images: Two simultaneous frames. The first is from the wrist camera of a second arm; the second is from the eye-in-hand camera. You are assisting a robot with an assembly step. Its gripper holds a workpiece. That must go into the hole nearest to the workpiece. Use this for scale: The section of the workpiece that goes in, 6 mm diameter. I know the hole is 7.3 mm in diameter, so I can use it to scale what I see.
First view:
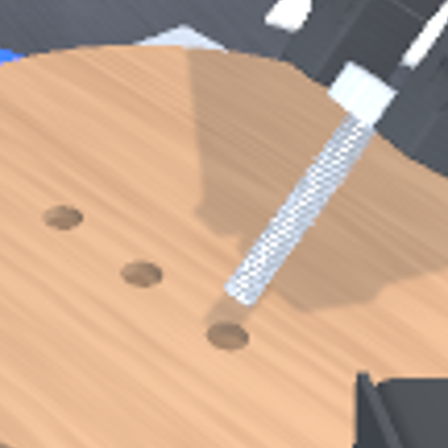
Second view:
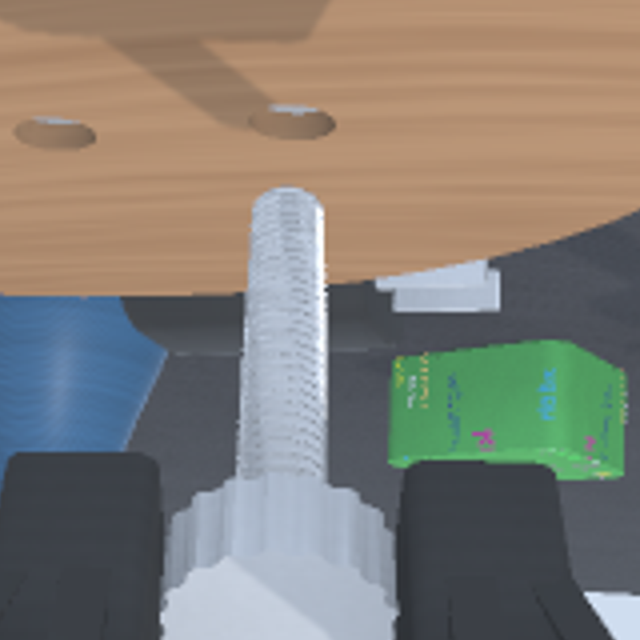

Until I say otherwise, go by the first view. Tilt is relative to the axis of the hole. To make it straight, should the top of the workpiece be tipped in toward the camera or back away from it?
It should be tipped 23 degrees in toward the camera.
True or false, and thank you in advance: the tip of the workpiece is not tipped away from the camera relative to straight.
True
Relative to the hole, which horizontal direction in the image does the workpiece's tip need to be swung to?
Right
